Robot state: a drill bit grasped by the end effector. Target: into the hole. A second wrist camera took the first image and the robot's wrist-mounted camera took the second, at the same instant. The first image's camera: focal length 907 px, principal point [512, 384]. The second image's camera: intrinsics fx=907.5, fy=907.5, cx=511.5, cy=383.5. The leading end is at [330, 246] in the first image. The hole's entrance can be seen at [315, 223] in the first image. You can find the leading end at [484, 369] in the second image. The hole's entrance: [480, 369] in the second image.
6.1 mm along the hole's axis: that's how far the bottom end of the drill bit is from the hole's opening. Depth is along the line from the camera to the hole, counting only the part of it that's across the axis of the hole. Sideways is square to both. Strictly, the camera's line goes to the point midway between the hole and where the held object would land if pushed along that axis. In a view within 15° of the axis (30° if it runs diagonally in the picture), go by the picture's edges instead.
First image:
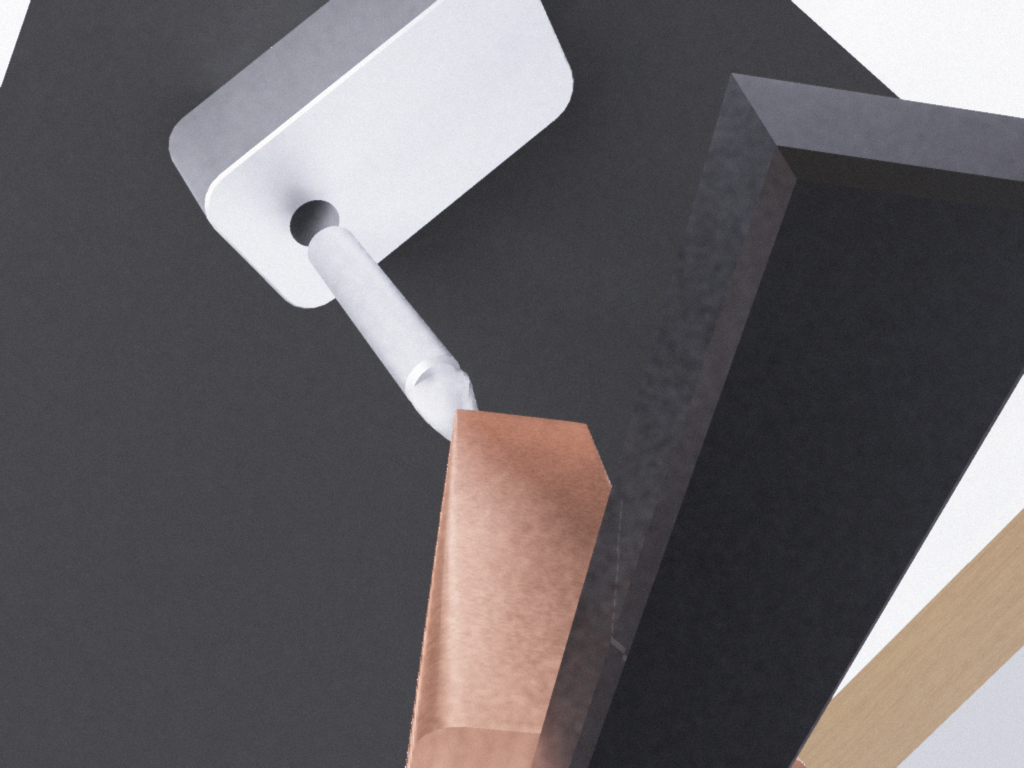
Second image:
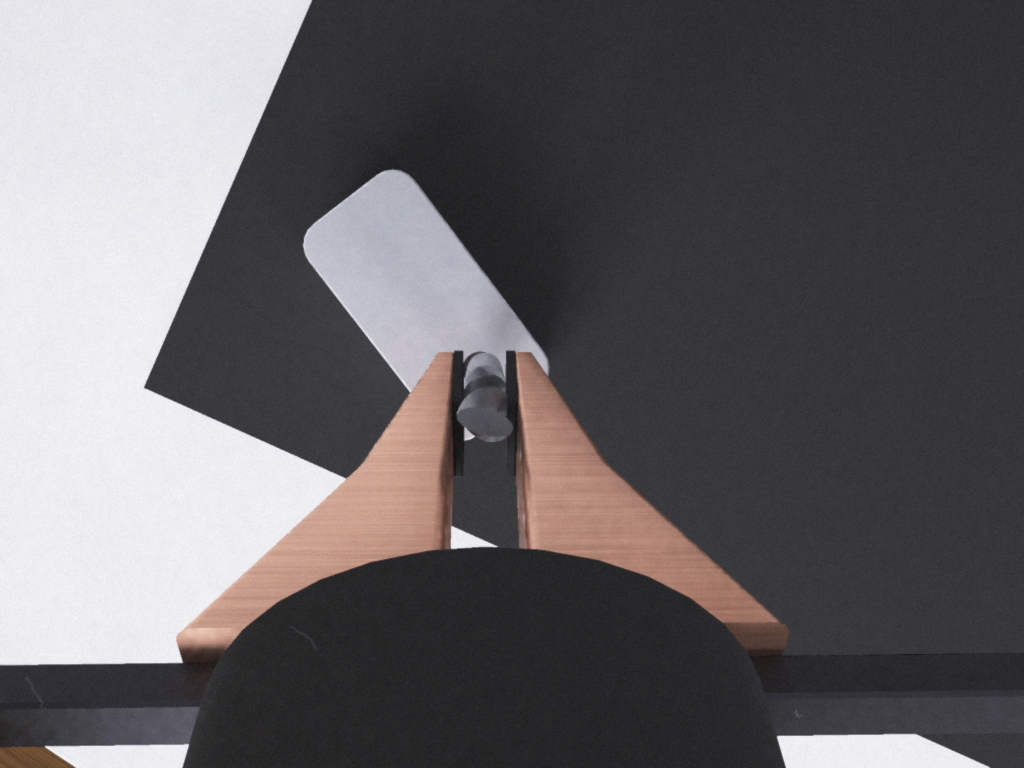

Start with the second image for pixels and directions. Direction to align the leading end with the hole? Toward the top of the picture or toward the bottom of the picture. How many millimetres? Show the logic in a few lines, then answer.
Leading end at [484, 369], hole at [480, 369]
Gap along the axis ≈ 6.1 mm
Pushed straight in, it lands at [484, 367]
Its miss has a component of 1.5 px toward the top of the picture
Scale that way ≈ 4.11 px/mm
Offset = 1.5 / 4.11 = 0.4 mm
Answer: down, 0.4 mm
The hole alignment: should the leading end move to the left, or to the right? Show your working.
Leading end at [484, 369], hole at [480, 369]
Gap along the axis ≈ 6.1 mm
Pushed straight in, it lands at [484, 367]
Its miss has a component of 4.6 px to the right
Scale that way ≈ 4.12 px/mm
Offset = 4.6 / 4.12 = 1.1 mm
Answer: left
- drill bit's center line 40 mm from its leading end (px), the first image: [438, 387]
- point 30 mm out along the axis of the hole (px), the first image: [388, 318]
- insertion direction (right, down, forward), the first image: [-0.49, -0.57, 0.66]
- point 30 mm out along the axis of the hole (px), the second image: [479, 381]
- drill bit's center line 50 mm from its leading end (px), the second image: [484, 393]
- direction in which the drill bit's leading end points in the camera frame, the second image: [-0.03, -0.10, 0.99]
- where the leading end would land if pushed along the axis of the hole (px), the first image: [316, 229]
